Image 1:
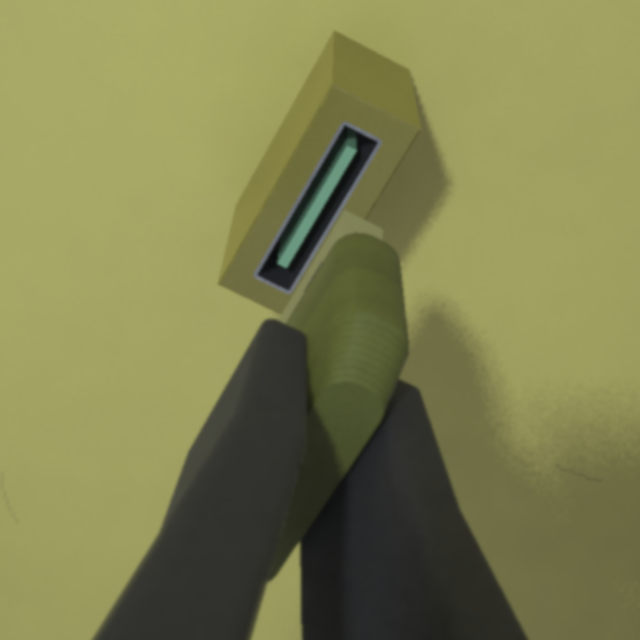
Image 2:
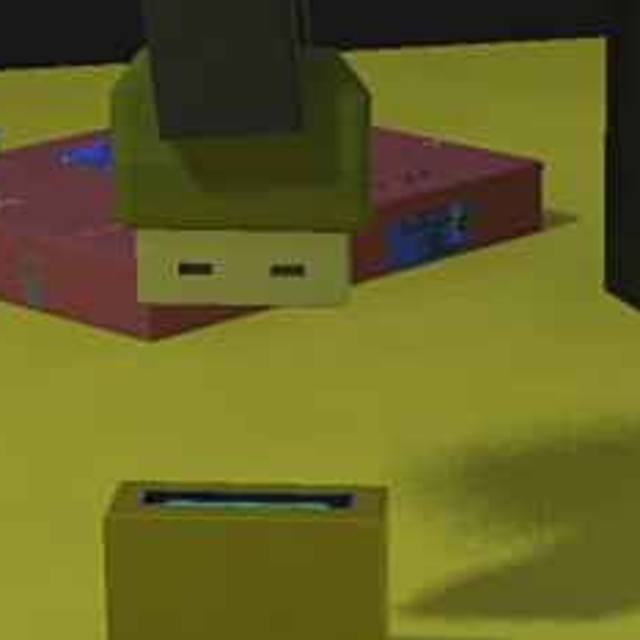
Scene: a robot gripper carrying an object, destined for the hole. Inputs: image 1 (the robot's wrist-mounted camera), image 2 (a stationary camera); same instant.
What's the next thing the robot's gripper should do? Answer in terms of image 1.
It's lined up and straight, so guide it straight in.
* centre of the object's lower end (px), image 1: (309, 306)
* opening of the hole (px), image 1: (316, 210)
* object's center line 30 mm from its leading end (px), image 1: (300, 451)
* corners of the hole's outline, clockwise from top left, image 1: (344, 124), (378, 141), (289, 291), (256, 275)
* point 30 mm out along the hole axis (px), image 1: (310, 306)
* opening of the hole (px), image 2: (247, 499)
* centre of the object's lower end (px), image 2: (244, 301)
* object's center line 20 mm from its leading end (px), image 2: (241, 162)
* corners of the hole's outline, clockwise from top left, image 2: (147, 490), (352, 495), (349, 508), (141, 504)
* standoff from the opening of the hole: 2.98 cm
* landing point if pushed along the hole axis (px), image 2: (248, 499)
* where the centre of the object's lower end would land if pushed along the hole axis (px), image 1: (315, 211)

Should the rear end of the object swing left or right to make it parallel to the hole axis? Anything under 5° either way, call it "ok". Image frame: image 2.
ok
